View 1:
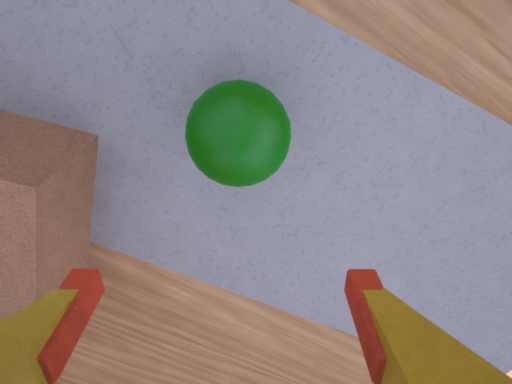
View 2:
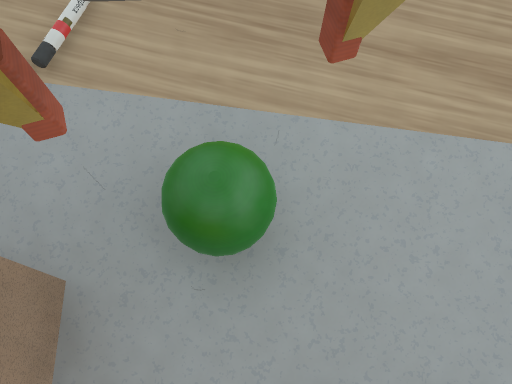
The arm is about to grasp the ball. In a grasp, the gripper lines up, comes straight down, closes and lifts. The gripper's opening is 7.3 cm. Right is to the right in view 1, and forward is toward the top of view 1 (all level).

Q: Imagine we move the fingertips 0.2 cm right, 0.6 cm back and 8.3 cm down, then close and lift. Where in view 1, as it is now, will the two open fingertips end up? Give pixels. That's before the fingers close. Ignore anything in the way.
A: (171, 177) and (312, 177)

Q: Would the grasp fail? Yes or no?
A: Yes

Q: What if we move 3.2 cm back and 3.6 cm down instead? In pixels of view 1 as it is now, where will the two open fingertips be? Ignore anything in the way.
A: (150, 277) and (317, 277)

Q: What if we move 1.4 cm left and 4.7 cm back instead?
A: (91, 377) and (291, 377)

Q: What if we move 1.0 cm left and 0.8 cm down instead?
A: (80, 262) and (307, 262)
